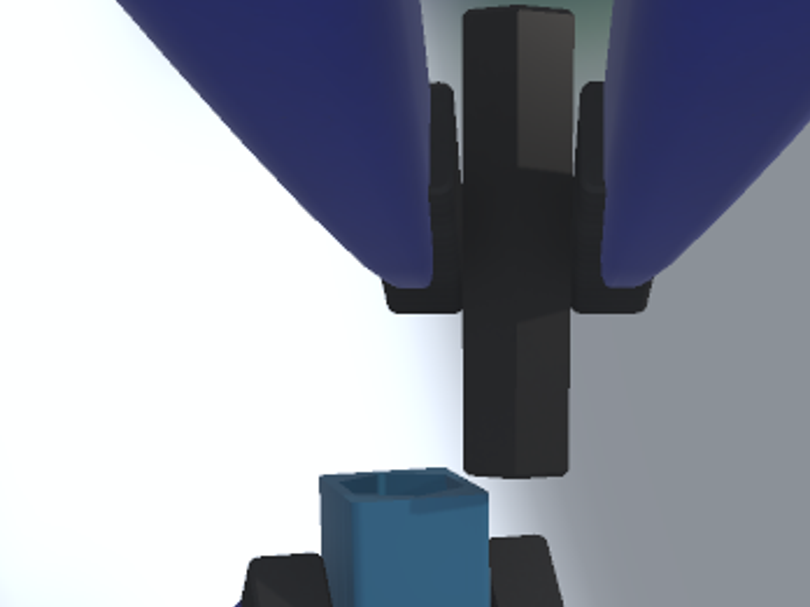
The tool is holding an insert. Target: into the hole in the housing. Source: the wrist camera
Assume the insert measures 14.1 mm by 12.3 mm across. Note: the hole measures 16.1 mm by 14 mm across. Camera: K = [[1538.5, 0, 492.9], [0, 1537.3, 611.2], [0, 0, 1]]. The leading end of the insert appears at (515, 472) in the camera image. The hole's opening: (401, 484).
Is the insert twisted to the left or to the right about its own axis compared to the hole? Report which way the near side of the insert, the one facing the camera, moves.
Left
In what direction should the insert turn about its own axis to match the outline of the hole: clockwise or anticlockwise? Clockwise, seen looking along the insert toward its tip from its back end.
Anticlockwise
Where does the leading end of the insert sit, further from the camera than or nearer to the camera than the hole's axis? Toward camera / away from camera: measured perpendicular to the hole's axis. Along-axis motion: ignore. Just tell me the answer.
Nearer
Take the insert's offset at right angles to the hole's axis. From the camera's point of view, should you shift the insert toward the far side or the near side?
The far side
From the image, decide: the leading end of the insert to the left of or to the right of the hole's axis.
Right
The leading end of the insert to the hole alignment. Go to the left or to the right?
Left
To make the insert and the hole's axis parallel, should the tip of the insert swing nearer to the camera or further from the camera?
Further
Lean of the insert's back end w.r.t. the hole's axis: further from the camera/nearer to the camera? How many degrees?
3° further
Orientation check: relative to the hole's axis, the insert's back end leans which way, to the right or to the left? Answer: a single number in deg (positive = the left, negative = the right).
-1
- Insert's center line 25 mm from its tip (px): (516, 255)
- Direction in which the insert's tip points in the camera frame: [0.00, 0.98, 0.22]
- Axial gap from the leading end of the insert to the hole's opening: 3 mm
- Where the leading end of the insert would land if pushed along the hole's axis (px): (515, 493)
